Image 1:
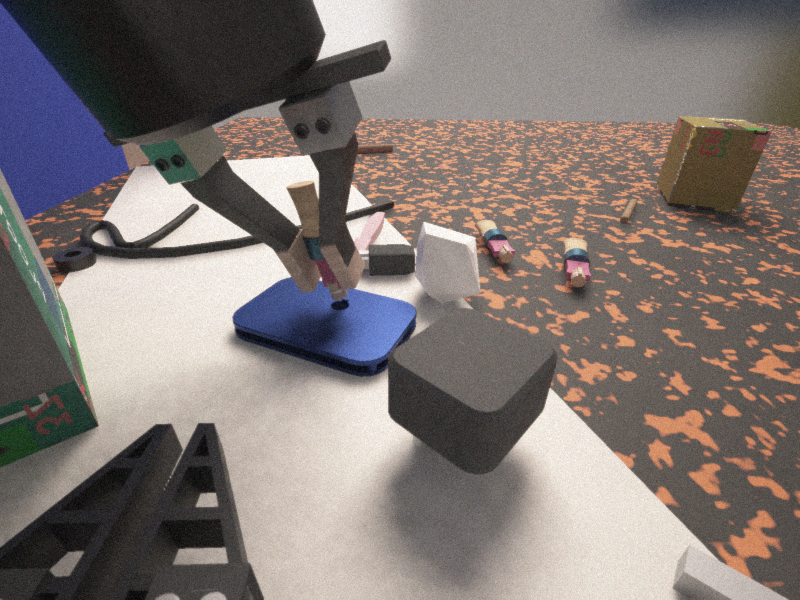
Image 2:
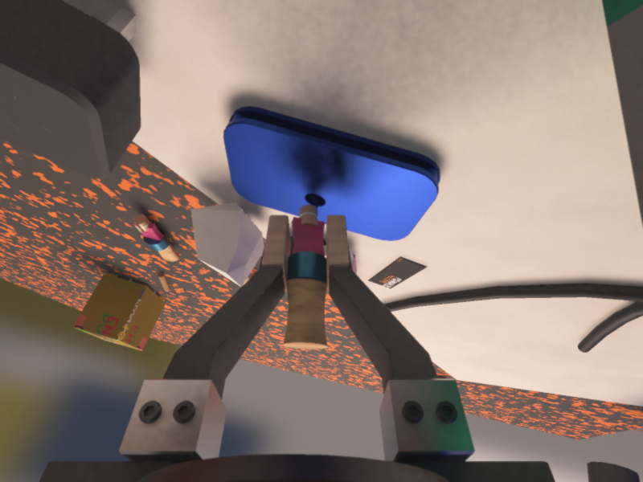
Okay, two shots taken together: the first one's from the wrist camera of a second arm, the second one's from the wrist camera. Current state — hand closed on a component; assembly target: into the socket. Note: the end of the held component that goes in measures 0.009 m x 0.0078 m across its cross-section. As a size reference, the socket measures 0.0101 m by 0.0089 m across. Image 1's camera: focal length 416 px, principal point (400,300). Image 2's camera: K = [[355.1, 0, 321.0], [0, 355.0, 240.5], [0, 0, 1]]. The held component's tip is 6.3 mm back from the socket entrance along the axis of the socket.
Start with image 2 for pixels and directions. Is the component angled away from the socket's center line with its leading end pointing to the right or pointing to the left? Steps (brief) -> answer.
Leading end at (308,209)
50 mm back along its center line: (306,327)
If it were straight, that would be at (271,324)
The difference has a component of 33.9 px to the right
At about 2.82 px/mm, that's 33.9 / 2.82 = 12.0 mm
Its back end leans asin(12.0 / 50) = 14° that way, so its leading end points to the left
Answer: Left
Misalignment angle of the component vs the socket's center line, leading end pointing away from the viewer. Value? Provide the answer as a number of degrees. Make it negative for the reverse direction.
5
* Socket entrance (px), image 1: (339,305)
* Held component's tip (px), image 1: (339,296)
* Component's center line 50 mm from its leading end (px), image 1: (304,198)
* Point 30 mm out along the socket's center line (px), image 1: (336,250)
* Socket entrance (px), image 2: (315,200)
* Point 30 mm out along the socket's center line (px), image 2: (295,261)
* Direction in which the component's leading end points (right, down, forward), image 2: [0.00, -0.87, 0.49]
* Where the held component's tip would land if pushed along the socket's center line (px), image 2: (312,197)
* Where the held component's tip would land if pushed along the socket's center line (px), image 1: (340,307)
